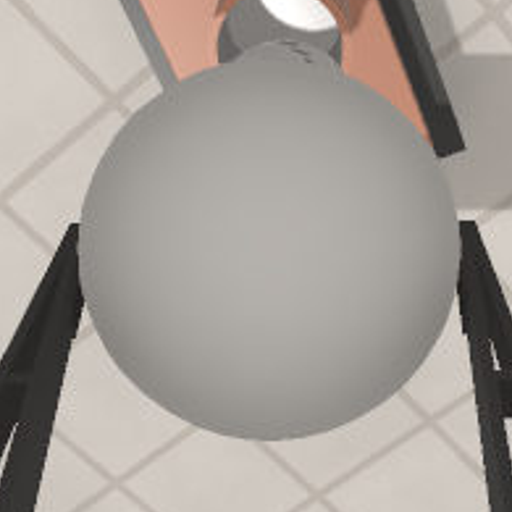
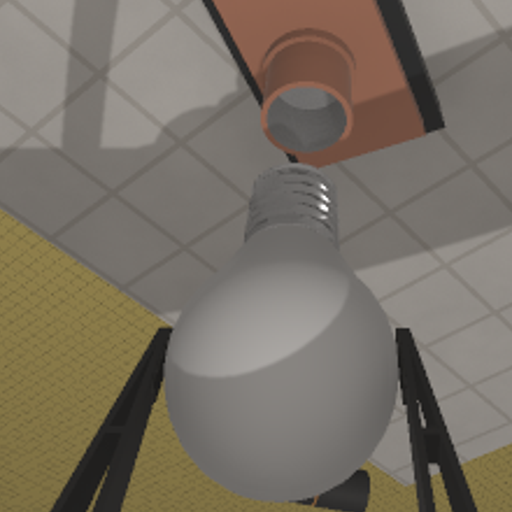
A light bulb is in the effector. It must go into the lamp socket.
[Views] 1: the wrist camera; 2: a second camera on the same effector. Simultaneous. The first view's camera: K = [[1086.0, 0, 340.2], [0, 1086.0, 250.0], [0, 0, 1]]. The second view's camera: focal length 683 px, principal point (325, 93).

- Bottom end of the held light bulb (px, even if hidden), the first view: (285, 105)
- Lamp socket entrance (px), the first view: (279, 50)
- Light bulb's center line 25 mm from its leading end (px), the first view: (279, 158)
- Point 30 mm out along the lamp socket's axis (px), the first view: (274, 98)
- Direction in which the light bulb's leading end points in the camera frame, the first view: [-0.01, -0.46, 0.89]
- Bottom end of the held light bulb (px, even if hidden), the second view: (294, 194)
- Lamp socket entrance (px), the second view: (306, 120)
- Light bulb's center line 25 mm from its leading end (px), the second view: (290, 259)
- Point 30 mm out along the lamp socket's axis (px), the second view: (303, 178)
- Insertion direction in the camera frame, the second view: [0.01, -0.54, 0.84]
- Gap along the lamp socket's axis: 36.2 mm
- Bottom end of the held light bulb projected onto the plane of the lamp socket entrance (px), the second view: (299, 122)
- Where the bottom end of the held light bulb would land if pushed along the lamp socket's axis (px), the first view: (290, 46)
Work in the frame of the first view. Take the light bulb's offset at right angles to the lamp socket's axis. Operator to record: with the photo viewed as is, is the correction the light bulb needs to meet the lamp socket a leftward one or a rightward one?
Leftward
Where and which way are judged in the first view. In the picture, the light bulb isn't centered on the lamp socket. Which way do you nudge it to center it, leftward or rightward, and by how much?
Leftward, 2.2 mm
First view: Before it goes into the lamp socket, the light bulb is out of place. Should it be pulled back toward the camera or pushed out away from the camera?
Pushed out
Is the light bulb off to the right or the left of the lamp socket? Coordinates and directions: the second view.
It's off to the left.
